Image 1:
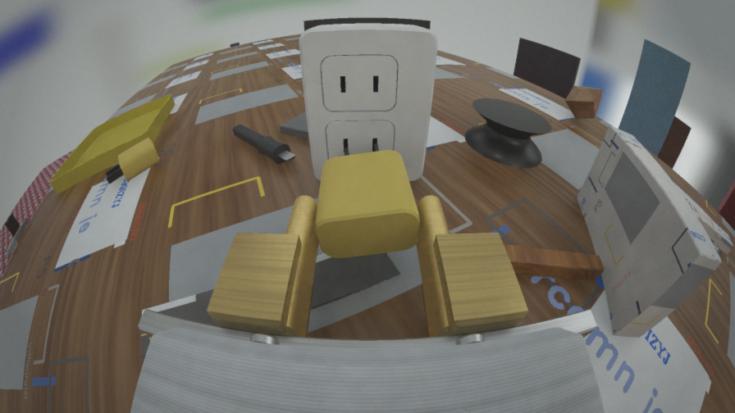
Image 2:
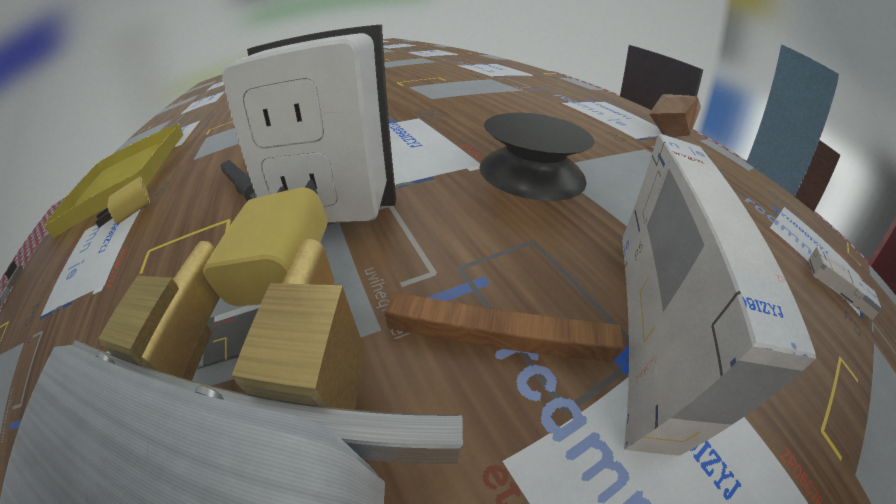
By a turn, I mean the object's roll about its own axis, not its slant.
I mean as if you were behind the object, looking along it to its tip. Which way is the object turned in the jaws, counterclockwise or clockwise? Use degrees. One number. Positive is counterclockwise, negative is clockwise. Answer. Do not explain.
7.1

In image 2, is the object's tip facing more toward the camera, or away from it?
Away

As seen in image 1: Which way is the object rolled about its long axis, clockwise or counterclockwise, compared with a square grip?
Counterclockwise
